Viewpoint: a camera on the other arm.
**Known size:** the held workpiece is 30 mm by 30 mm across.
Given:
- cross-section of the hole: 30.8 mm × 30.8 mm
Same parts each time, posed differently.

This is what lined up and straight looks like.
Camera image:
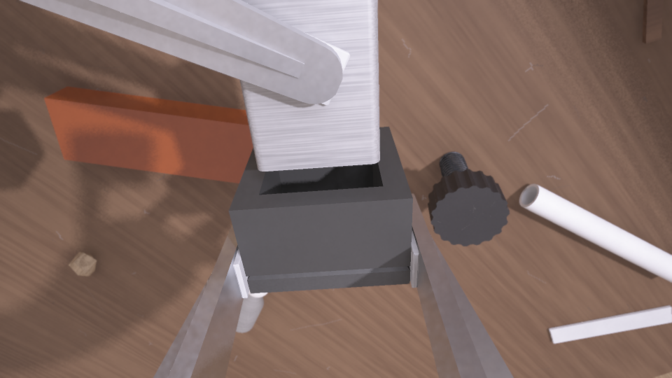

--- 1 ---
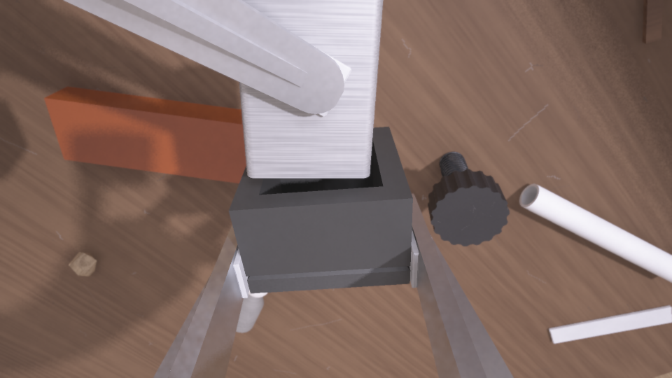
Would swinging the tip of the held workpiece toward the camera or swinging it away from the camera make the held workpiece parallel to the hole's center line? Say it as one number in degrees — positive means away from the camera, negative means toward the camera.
3

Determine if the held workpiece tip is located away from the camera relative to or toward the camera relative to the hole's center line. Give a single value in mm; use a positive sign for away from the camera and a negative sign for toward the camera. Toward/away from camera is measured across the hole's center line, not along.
-1

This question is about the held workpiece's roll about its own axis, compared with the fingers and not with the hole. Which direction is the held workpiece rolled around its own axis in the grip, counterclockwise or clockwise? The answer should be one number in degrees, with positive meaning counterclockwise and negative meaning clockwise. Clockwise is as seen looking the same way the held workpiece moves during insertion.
0

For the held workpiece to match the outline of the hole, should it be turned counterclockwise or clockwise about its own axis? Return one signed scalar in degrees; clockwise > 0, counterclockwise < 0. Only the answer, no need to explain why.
3
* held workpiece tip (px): (309, 153)
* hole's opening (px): (321, 161)
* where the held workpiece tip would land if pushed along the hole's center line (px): (310, 164)

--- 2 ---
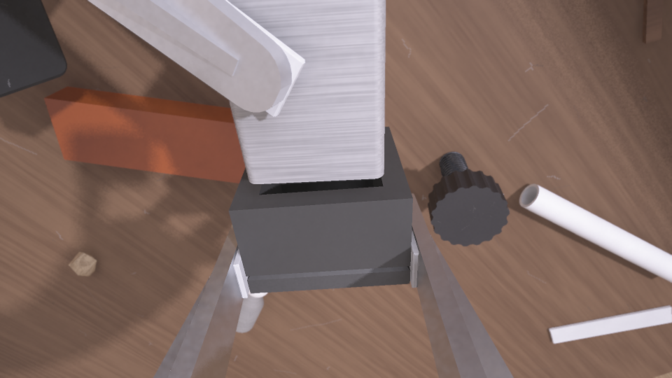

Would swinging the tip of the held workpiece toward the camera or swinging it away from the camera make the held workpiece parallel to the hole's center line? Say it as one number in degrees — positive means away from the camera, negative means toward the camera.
-6

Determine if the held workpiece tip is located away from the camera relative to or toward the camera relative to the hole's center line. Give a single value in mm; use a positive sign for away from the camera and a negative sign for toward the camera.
-10

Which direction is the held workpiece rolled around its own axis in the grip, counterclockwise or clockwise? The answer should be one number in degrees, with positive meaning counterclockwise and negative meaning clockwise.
22

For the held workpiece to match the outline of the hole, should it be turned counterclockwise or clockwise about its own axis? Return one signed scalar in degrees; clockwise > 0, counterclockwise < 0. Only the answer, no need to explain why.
-2
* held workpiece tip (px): (318, 145)
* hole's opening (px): (321, 161)
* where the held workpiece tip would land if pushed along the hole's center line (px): (322, 178)

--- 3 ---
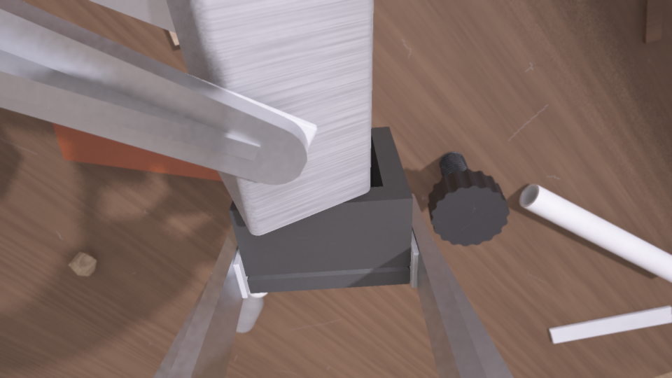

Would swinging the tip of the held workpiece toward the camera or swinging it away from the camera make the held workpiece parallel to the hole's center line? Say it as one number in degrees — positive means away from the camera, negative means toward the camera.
-9

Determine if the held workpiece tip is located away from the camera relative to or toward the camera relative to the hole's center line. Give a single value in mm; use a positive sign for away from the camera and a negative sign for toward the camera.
-12

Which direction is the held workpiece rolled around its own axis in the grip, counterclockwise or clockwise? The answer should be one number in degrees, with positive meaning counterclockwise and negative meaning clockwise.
28

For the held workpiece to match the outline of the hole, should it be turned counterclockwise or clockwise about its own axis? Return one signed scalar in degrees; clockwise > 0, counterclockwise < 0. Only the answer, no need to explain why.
28
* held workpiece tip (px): (290, 177)
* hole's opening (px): (321, 161)
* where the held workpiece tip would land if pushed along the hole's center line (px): (291, 187)

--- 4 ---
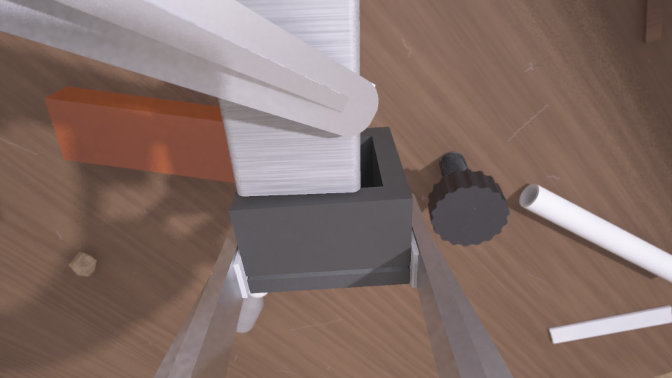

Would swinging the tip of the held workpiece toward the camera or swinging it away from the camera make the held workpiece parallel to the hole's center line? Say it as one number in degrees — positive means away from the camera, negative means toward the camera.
0

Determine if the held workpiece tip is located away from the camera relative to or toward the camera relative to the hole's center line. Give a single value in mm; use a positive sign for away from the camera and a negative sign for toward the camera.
-3

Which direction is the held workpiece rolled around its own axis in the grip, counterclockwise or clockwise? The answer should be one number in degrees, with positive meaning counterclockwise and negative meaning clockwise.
-29

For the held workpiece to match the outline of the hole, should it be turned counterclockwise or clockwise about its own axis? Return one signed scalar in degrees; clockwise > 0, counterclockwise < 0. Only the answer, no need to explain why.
0
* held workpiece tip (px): (302, 164)
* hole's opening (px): (321, 161)
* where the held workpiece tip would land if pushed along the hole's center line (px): (302, 169)

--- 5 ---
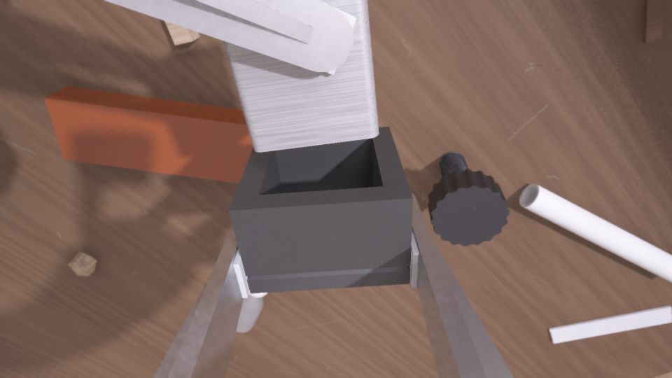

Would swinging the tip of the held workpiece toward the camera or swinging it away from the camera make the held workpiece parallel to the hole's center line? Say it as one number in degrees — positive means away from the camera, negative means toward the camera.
-1

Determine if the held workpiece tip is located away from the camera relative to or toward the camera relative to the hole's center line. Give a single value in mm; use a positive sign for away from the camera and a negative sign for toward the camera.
0

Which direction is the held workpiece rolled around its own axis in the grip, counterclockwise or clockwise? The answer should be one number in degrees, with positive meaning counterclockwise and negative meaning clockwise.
-11

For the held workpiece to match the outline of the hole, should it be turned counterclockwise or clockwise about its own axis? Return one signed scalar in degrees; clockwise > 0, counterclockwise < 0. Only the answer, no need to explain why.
-1
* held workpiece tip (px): (317, 119)
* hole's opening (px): (321, 161)
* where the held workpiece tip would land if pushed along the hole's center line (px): (322, 161)

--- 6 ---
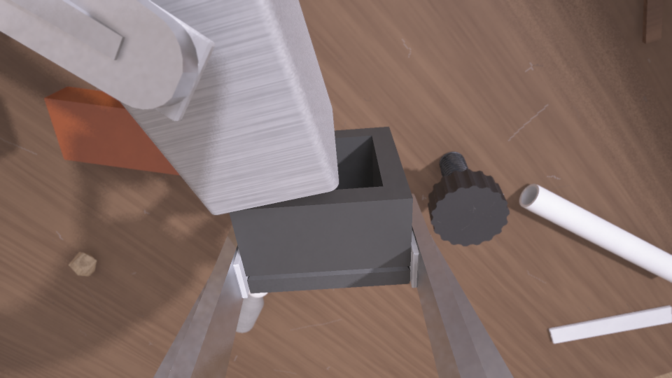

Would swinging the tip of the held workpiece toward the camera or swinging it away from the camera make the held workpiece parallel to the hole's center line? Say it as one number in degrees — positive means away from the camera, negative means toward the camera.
-17

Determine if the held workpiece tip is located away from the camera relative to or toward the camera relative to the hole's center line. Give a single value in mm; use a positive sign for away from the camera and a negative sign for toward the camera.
-11

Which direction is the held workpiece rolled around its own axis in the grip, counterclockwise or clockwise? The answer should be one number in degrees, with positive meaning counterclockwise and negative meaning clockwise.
6

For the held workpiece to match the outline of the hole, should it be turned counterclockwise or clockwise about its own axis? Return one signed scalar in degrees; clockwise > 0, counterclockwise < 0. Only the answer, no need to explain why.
0
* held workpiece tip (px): (275, 155)
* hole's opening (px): (321, 161)
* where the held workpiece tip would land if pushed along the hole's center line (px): (280, 187)

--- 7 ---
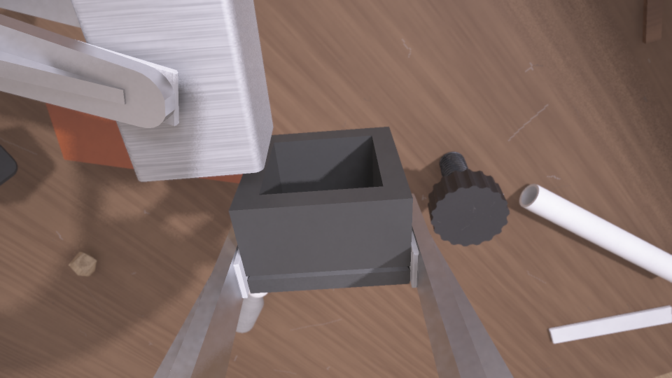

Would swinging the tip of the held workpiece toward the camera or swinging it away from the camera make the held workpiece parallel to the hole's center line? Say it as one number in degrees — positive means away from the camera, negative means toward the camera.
0

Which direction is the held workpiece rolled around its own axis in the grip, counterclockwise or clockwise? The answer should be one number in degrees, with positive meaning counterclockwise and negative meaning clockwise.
15

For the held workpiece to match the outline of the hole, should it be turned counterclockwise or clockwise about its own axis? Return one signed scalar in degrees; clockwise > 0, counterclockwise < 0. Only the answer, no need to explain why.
2
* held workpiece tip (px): (213, 149)
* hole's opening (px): (321, 161)
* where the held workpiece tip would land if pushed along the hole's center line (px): (219, 173)
